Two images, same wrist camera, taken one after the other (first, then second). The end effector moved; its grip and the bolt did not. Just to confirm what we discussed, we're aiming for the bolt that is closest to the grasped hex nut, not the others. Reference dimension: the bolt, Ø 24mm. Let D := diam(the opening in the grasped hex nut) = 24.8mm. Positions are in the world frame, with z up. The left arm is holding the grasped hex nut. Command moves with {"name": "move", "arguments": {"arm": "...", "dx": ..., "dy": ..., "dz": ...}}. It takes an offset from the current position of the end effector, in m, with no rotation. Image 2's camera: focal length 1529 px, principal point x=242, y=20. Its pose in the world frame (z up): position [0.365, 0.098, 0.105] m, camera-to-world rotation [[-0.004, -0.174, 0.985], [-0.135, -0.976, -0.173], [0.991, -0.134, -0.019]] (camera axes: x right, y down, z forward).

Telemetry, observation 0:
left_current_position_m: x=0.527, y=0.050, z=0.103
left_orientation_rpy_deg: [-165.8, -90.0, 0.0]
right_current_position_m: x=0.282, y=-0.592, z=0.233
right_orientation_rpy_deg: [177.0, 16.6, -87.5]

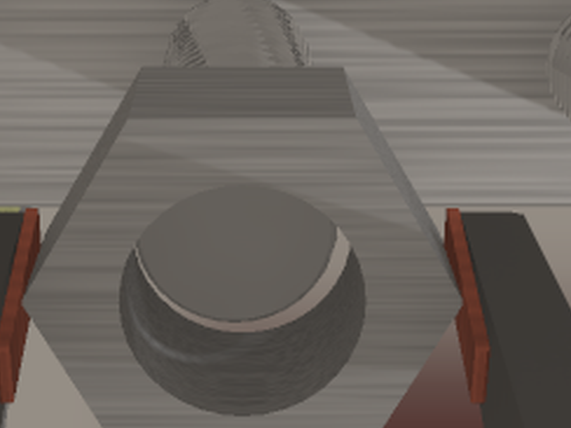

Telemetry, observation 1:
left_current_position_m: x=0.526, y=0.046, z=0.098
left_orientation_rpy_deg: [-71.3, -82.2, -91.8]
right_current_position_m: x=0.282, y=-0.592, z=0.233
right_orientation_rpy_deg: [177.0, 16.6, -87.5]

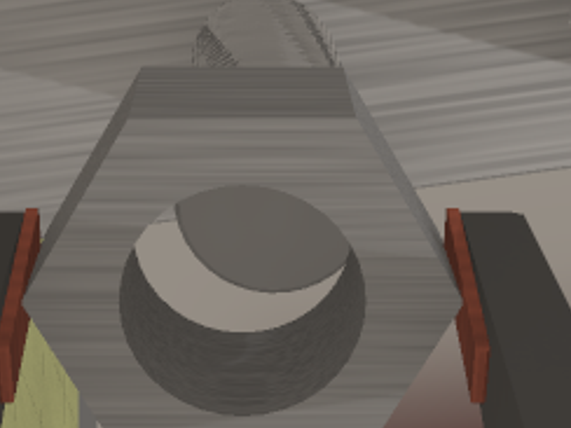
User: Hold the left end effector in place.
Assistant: {"name": "move", "arguments": {"arm": "left", "dx": 0.000, "dy": 0.000, "dz": 0.000}}
